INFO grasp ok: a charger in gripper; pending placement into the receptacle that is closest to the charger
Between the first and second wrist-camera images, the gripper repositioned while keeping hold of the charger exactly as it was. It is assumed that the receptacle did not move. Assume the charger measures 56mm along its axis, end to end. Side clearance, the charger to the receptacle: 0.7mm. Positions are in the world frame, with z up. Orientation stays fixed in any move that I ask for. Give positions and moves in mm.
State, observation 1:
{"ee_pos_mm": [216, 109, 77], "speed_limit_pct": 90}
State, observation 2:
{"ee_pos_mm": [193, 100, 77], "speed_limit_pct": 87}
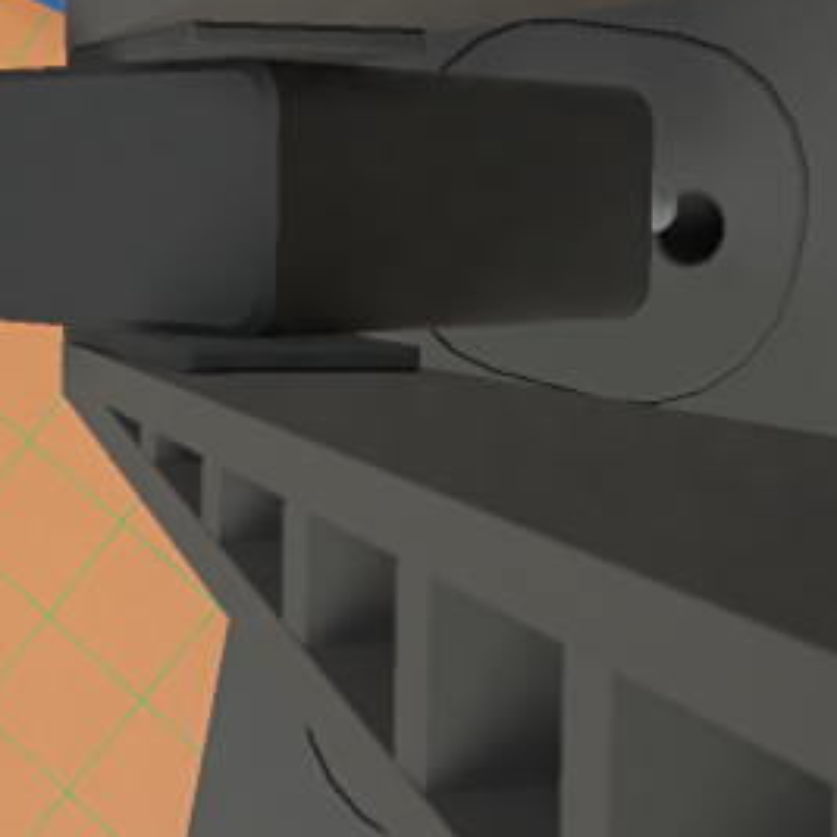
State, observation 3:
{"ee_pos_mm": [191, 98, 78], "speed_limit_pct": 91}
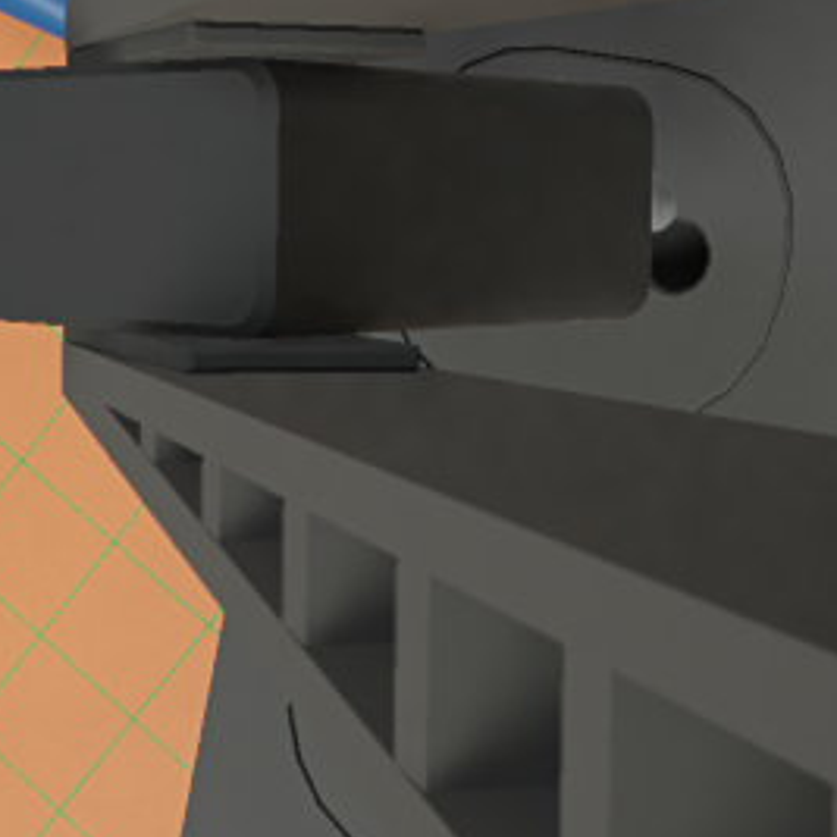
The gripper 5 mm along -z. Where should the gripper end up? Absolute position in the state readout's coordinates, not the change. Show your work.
Now at [191, 98, 78]
Move by [0, 0, -5]
x: 191 + 0 = 191
y: 98 + 0 = 98
z: 78 - 5 = 73
Answer: [191, 98, 73]
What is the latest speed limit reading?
91%
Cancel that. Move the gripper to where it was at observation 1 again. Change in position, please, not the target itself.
[25, 11, -1]
